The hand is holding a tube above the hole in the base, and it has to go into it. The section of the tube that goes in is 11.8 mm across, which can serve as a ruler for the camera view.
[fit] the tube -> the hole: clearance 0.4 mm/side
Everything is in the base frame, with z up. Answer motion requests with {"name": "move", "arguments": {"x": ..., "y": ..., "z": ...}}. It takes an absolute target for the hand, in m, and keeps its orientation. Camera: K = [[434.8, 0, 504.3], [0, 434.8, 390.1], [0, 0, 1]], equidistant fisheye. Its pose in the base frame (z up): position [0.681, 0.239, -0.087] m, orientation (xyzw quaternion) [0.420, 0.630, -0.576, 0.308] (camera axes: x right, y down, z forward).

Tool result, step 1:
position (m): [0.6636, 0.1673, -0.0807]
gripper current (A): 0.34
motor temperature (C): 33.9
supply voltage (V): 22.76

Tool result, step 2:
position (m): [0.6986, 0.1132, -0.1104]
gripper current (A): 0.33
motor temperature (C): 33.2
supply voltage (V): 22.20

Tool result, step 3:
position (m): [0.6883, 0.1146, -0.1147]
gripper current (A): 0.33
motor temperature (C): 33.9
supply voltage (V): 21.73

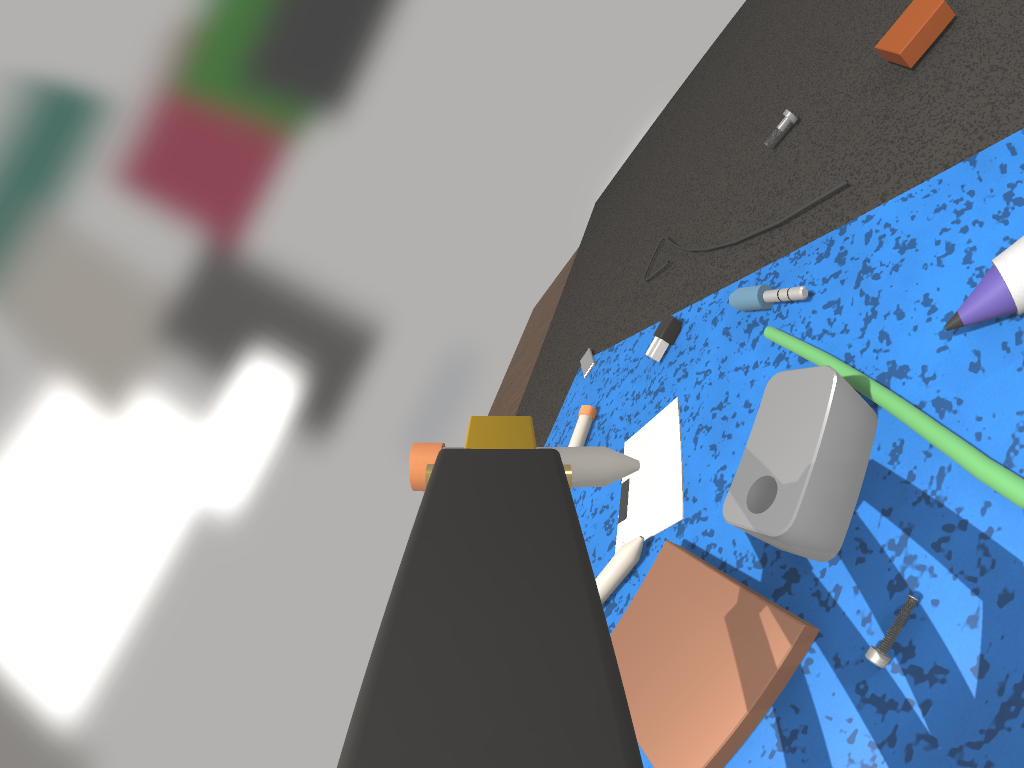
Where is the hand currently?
[0.6883, 0.1146, -0.1147]
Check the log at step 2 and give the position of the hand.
[0.6986, 0.1132, -0.1104]
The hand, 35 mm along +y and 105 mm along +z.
{"name": "move", "arguments": {"x": 0.6883, "y": 0.1496, "z": -0.0097}}
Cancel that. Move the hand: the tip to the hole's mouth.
{"name": "move", "arguments": {"x": 0.6799, "y": 0.1298, "z": -0.1519}}
